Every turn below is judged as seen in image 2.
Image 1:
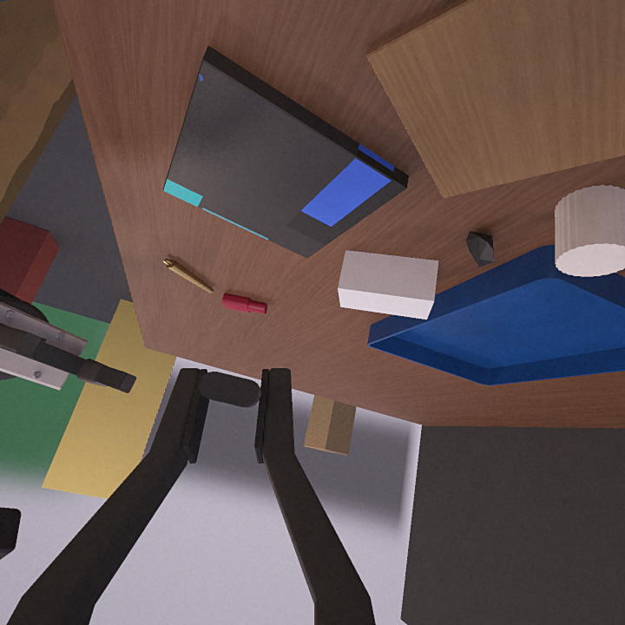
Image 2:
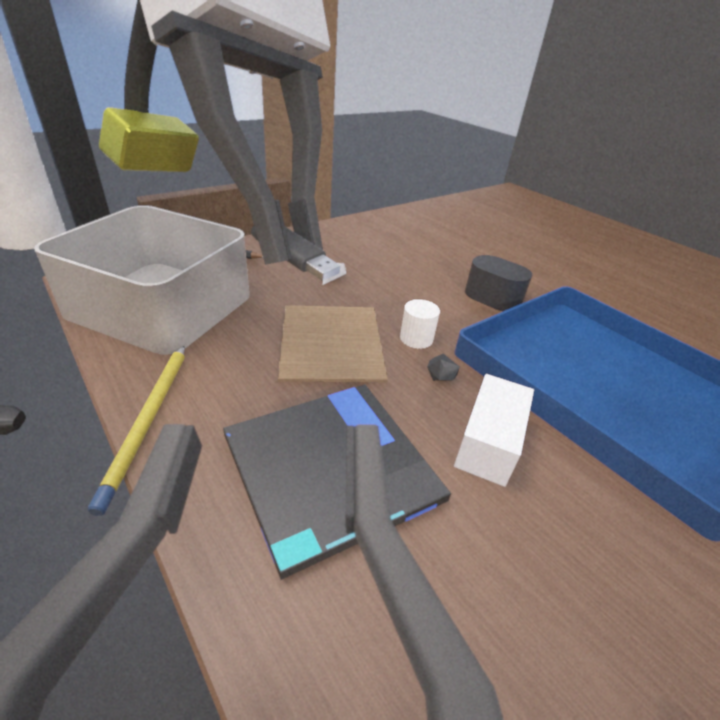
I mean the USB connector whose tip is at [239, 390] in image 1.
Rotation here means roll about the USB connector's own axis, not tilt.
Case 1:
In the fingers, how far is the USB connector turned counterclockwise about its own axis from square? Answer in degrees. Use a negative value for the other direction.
13.4
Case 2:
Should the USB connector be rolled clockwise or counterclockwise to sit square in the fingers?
clockwise
